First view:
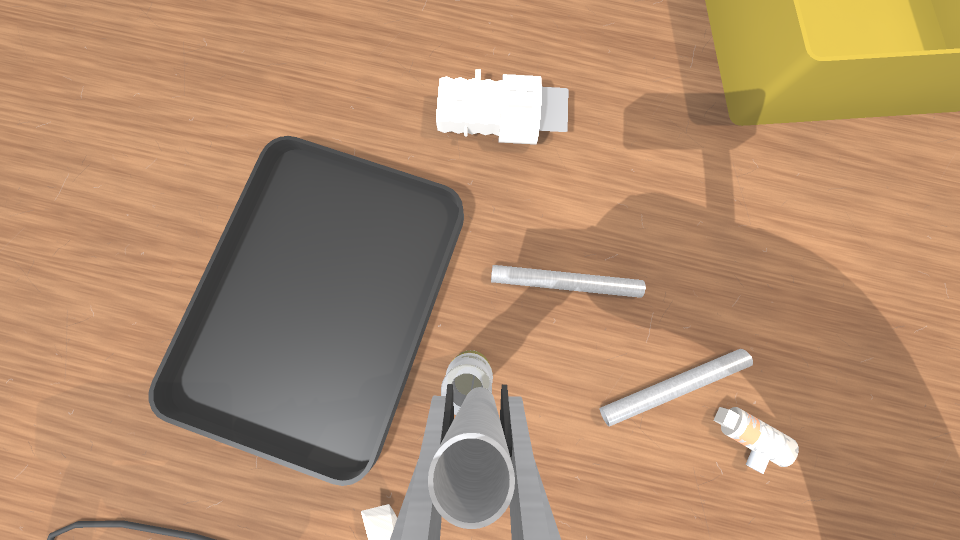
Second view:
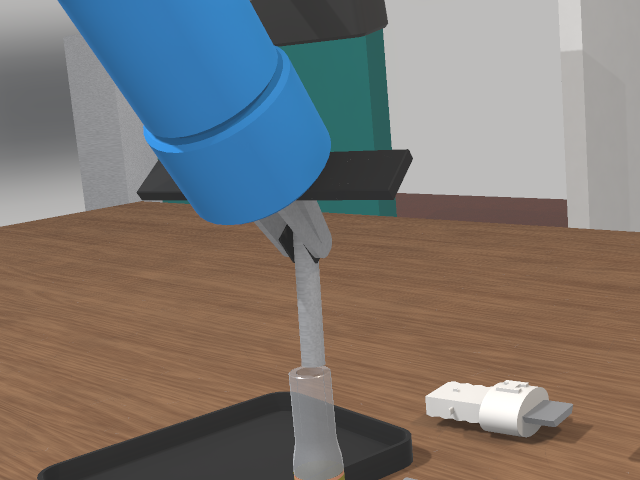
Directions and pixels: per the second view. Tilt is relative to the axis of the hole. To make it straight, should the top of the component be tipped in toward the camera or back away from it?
It should be tipped 4 degrees in toward the camera.
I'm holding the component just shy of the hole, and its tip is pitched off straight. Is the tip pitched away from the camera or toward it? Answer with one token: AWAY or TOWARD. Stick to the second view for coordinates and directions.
TOWARD
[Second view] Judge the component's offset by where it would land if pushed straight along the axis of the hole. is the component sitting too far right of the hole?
yes
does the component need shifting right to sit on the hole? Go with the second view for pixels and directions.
no
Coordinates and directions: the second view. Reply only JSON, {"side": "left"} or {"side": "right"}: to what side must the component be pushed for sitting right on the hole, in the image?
{"side": "left"}
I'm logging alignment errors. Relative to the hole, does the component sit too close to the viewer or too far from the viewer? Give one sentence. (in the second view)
It sits too close to the viewer.
